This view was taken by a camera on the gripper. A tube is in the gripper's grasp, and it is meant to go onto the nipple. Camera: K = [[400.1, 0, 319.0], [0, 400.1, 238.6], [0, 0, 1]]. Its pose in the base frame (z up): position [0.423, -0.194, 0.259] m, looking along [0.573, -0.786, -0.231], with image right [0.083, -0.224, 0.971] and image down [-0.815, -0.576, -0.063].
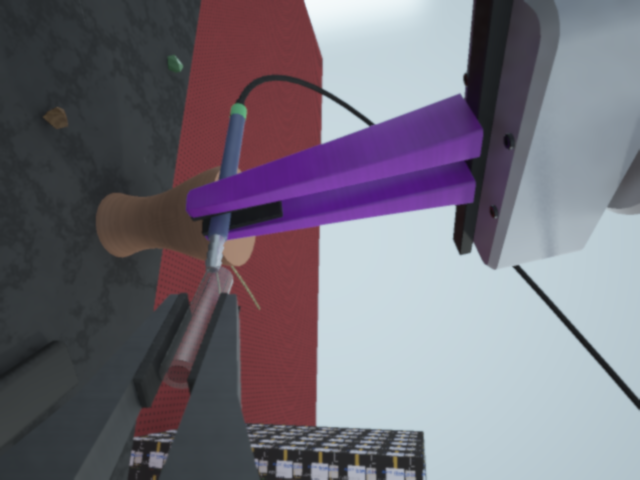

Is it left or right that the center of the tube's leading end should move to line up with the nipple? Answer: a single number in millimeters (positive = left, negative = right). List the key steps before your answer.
Leading end at [219, 277], nipple at [212, 269]
Gap along the axis ≈ 2.2 mm
Pushed straight on, it lands at [219, 272]
Its miss has a component of 8.2 px right
Scale that way ≈ 2.94 px/mm
Offset = 8.2 / 2.94 = 2.8 mm
Final answer: +2.8
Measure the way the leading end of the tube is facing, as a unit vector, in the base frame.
[0.88, -0.44, -0.18]
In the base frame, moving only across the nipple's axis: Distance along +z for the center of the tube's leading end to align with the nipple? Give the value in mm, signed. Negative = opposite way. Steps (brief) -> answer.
Move right ≈ -2.8 mm, along [0.09, -0.49, 0.87]
Move farther from the camera ≈ -1.0 mm, along [-0.05, -0.87, -0.49]
z: -2.8 × 0.87 + -1.0 × -0.49 = -1.9 mm
Final answer: -1.9
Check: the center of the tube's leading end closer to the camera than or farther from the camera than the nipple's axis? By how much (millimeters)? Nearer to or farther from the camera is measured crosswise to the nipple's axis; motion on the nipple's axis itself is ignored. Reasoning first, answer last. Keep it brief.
Leading end at [219, 277], nipple at [212, 269]
Gap along the axis ≈ 2.2 mm
Pushed straight on, it lands at [219, 272]
Its miss has a component of 1.5 px farther from the camera
Scale that way ≈ 1.48 px/mm
Offset = 1.5 / 1.48 = 1.0 mm
Final answer: 1.0 mm farther
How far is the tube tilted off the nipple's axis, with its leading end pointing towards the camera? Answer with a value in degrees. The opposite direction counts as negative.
-25
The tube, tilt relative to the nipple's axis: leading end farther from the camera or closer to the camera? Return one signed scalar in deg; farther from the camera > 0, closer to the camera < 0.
+25
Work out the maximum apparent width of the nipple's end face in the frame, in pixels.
13
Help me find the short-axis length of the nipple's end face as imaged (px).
7
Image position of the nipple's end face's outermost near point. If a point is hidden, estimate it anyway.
[212, 266]
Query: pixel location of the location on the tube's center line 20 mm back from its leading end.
[204, 313]
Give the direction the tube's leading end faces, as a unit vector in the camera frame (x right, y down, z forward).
[0.00, -0.45, 0.89]
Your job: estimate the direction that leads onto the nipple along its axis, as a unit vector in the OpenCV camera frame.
[-0.02, -0.80, 0.59]
